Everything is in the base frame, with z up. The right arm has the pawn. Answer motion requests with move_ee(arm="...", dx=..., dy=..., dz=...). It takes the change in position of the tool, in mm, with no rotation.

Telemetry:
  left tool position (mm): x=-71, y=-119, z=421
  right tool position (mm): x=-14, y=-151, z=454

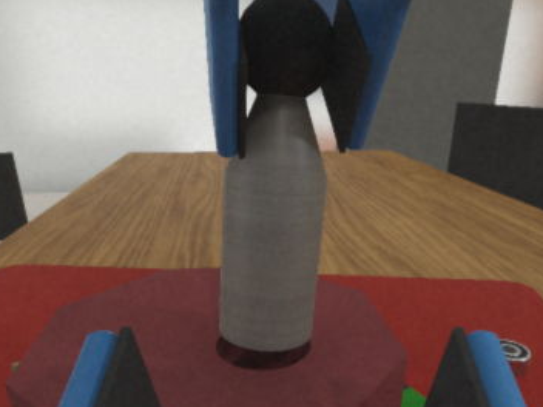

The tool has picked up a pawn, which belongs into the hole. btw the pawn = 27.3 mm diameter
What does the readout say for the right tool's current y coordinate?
-151

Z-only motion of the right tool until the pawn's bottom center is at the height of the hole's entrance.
move_ee(arm="right", dx=0, dy=0, dz=-6)

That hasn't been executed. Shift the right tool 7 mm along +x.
move_ee(arm="right", dx=7, dy=0, dz=0)
